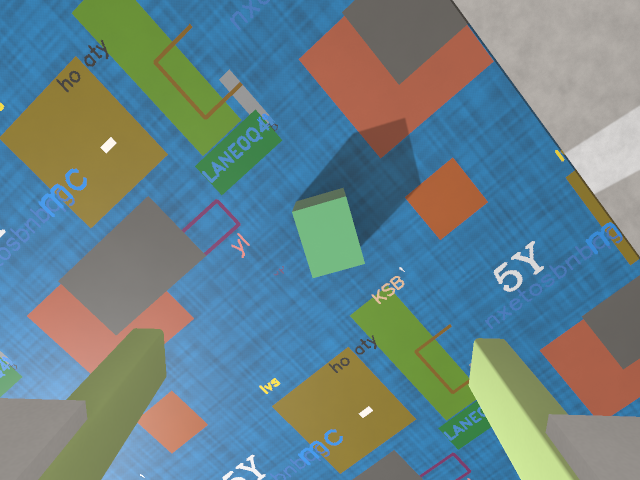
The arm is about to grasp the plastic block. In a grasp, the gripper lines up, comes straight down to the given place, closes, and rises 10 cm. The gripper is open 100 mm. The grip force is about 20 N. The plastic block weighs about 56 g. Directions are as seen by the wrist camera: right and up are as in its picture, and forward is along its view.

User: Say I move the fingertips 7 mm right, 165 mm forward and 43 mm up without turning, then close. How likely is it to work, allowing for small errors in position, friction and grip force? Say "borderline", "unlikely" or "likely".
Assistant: likely

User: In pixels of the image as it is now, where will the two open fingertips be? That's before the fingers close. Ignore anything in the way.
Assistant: (258, 231) and (401, 235)

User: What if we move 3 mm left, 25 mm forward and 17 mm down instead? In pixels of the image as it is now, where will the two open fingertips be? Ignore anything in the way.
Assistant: (181, 379) and (440, 387)

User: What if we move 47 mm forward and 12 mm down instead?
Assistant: (203, 352) and (433, 359)
